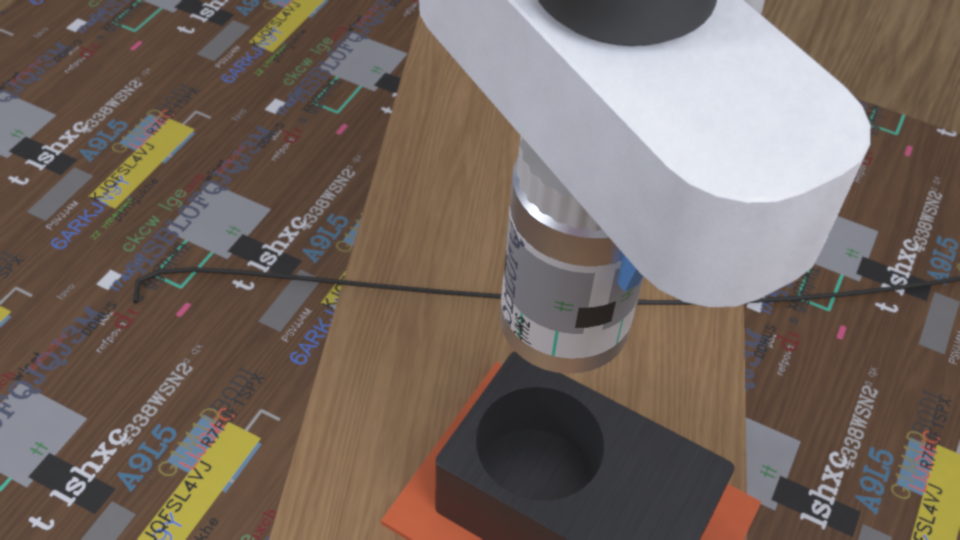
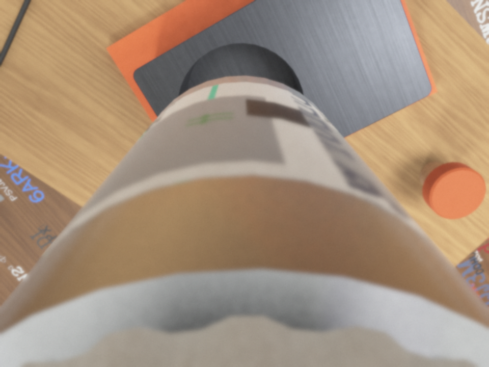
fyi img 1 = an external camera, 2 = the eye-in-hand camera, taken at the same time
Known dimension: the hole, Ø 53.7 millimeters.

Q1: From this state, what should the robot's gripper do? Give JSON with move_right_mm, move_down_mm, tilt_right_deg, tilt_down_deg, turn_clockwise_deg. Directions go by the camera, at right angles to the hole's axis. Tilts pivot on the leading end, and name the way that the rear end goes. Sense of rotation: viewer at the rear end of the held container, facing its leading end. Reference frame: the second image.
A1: {"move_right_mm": 0.1, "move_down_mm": 2.0, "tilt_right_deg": 0, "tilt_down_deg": 0, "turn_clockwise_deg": 0}
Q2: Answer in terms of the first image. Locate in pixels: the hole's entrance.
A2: (540, 441)
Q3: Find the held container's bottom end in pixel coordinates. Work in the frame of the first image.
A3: (564, 321)
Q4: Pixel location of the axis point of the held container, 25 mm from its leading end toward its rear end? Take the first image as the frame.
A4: (572, 278)
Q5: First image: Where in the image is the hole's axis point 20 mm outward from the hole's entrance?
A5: (544, 417)
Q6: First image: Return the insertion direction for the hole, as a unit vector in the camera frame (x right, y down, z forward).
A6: [-0.04, 0.62, 0.78]
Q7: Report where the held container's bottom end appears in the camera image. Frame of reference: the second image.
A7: (241, 176)
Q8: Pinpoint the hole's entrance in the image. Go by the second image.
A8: (241, 110)
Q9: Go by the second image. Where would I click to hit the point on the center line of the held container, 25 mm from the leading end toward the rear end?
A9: (242, 226)
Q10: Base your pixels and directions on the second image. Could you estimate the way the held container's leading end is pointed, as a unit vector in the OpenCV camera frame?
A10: [-0.01, -0.37, 0.93]
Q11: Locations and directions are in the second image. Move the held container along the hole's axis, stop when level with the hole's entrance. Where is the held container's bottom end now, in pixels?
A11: (241, 105)
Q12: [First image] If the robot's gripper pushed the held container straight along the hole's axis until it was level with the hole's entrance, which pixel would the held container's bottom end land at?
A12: (543, 439)
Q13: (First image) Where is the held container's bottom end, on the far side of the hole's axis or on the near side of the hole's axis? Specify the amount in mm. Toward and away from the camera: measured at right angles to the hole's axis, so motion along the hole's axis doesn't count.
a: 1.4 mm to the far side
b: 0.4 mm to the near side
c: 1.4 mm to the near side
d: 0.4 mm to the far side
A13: a
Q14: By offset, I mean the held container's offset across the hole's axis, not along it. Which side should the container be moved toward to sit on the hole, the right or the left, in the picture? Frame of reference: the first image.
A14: left
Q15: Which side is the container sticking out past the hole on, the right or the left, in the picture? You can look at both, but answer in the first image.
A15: right
